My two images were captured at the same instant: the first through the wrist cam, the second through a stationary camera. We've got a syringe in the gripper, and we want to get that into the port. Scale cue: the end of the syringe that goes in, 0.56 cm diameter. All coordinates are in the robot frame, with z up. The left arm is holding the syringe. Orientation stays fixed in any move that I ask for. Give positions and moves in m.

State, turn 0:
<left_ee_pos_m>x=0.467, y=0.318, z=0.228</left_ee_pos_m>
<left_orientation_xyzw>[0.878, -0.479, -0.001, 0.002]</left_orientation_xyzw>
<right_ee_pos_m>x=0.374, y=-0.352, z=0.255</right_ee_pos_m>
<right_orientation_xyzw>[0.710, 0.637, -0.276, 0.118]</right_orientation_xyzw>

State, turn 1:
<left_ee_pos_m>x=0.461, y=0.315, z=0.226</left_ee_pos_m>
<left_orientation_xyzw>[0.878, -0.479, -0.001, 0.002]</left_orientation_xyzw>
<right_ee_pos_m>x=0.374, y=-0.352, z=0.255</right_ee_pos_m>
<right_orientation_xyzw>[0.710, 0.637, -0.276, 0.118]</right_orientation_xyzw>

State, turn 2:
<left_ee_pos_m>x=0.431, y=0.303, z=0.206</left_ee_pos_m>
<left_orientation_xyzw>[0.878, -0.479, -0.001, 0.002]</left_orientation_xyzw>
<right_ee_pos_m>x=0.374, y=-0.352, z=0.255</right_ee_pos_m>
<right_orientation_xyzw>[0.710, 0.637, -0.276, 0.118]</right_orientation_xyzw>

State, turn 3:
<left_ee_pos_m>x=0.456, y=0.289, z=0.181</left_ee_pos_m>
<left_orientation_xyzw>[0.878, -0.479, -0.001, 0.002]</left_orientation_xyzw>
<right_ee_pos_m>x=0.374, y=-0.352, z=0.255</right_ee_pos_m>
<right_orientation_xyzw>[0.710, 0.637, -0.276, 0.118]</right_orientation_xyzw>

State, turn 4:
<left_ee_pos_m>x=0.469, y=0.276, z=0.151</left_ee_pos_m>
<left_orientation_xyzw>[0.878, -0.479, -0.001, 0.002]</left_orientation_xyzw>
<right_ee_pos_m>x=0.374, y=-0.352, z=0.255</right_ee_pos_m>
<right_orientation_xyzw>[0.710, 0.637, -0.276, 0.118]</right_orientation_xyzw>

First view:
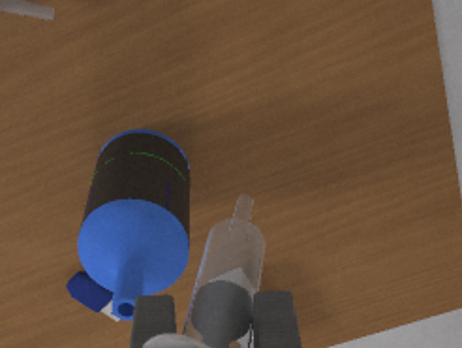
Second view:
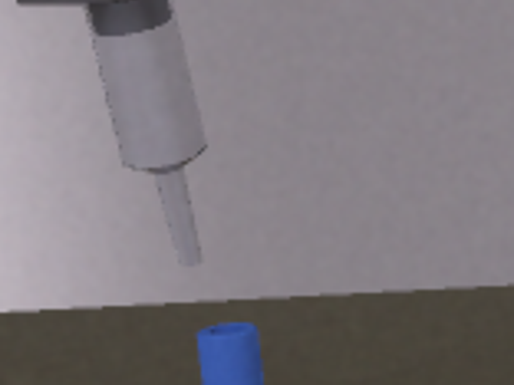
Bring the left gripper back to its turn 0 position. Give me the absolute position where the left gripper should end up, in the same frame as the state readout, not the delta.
x=0.467, y=0.318, z=0.228

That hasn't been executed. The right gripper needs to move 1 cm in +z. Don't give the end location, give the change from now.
x=0.000, y=0.000, z=0.010
